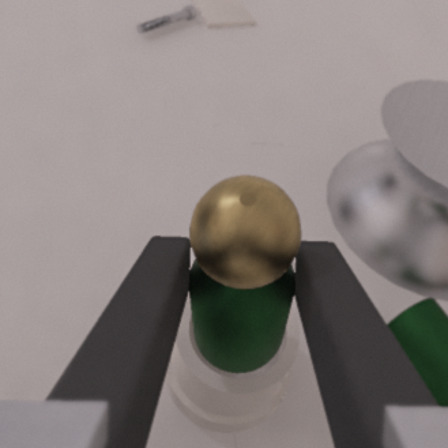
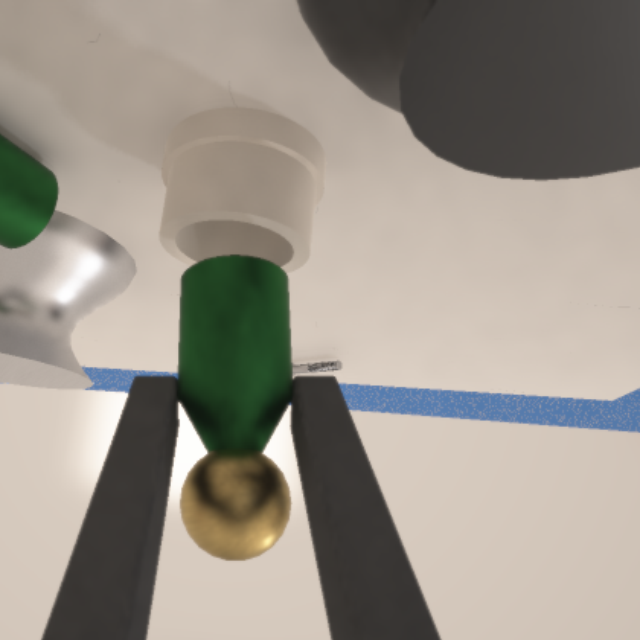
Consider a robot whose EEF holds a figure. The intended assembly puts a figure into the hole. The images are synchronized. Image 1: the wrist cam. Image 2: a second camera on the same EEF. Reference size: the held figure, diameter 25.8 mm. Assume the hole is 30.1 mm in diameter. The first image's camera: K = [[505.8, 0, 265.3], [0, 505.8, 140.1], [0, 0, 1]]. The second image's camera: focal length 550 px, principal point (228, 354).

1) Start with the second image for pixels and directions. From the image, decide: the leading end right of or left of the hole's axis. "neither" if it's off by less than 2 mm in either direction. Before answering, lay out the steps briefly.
Leading end at (234, 281), hole at (234, 248)
Gap along the axis ≈ 10.5 mm
Pushed straight in, it lands at (239, 240)
Its miss has a component of 4.3 px right
Scale that way ≈ 4.02 px/mm
Offset = 4.3 / 4.02 = 1.1 mm
So: neither
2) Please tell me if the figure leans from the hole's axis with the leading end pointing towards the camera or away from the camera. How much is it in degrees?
7° away
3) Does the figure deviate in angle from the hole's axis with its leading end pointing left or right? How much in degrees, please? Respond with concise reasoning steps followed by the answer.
Leading end at (234, 281)
50 mm back along its center line: (235, 495)
If it were straight, that would be at (207, 494)
The difference has a component of 26.8 px right
At about 4.68 px/mm, that's 26.8 / 4.68 = 5.7 mm
Its tail end leans asin(5.7 / 50) = 7° that way, so its leading end points left
So: 7° left
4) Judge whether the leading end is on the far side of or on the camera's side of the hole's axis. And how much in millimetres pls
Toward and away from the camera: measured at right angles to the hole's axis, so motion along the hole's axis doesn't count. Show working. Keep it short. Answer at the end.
The second image: leading end at (234, 281), hole at (234, 248)
The first image: leading end at (239, 326), hole at (238, 328)
Let g be the gap along the axis, d the offset away from the second image's camera, and s the offset to the right in the second image
s ≈ 1.1 mm
In the second image it looks 7.6 mm out along the axis: 0.91 g + 0.41 d = 7.6
In the first image it looks 0.6 mm out along the axis: 0.47 g + 0.86 d - 0.19 s = 0.6
Solving: g = 10.5 mm, d = -4.8 mm
So: 4.8 mm to the camera's side
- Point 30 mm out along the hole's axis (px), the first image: (255, 273)
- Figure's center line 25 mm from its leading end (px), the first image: (241, 287)
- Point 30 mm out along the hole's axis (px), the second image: (219, 363)
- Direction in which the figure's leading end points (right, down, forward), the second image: [0.00, -0.94, 0.34]
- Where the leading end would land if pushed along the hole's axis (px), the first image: (233, 343)
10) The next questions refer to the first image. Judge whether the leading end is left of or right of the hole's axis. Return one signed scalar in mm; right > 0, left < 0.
0.0
